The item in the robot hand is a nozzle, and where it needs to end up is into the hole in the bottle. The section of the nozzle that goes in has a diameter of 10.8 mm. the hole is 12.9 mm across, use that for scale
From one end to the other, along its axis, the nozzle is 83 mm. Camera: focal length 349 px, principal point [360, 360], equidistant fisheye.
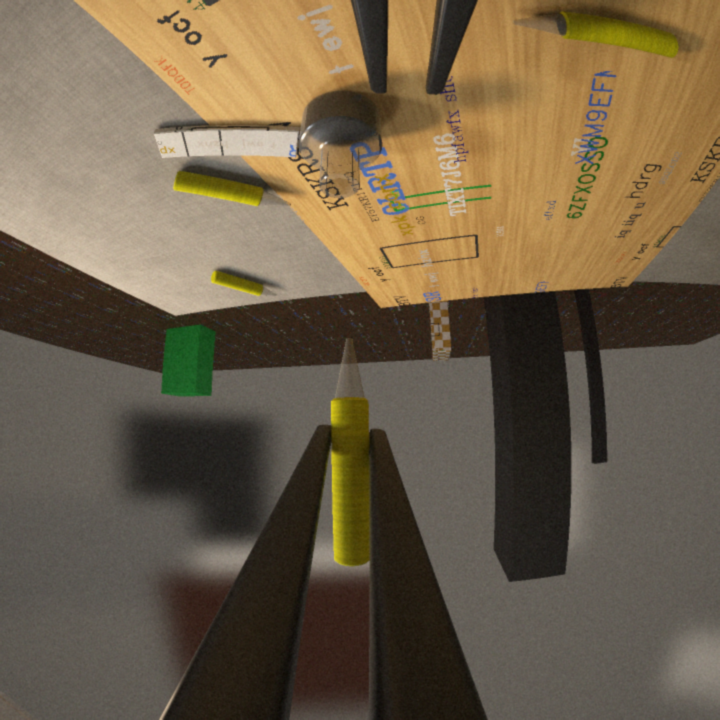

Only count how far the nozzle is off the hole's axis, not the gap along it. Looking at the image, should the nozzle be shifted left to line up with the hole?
Yes

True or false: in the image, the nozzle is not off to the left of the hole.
True

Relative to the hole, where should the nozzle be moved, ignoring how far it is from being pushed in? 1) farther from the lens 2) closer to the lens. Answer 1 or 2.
1

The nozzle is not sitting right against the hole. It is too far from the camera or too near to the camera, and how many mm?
Too near to the camera, by 5.2 mm.

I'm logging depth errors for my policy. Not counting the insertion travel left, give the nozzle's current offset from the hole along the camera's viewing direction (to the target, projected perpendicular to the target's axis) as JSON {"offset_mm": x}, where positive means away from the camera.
{"offset_mm": -5.2}
